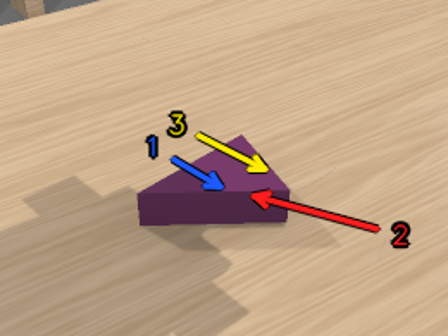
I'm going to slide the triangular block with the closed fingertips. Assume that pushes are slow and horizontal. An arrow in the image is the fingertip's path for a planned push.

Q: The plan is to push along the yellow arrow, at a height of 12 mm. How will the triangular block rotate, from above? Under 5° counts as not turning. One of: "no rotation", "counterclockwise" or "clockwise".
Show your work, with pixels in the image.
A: The push goes from (198, 135) to (264, 169).
In the image, it goes mostly right.
The center of mass is at (223, 187).
The push's line passes above the center of mass.
Pushing right, above the center of mass, turns it clockwise.
Answer: clockwise
